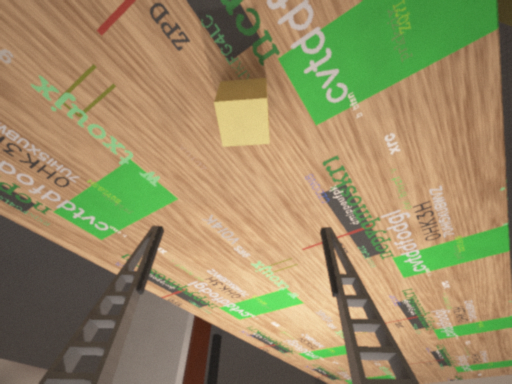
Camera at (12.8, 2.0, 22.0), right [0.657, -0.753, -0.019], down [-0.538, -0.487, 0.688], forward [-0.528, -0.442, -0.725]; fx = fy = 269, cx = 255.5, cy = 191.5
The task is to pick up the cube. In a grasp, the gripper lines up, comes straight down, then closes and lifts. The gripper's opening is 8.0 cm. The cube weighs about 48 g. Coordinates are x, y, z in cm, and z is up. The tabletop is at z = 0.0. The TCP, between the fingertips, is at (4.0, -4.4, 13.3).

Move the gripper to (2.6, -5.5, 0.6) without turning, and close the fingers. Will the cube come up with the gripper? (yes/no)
no

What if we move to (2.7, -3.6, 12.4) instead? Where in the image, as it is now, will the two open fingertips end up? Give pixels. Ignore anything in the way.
(143, 219) and (289, 221)

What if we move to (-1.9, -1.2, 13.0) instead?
(68, 247) and (204, 249)

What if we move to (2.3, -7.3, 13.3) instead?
(194, 261) and (329, 263)

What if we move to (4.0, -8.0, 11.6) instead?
(223, 230) and (353, 232)

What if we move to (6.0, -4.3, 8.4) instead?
(199, 148) and (332, 148)

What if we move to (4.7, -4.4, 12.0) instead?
(176, 202) and (326, 203)

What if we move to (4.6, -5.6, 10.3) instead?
(200, 193) and (333, 194)
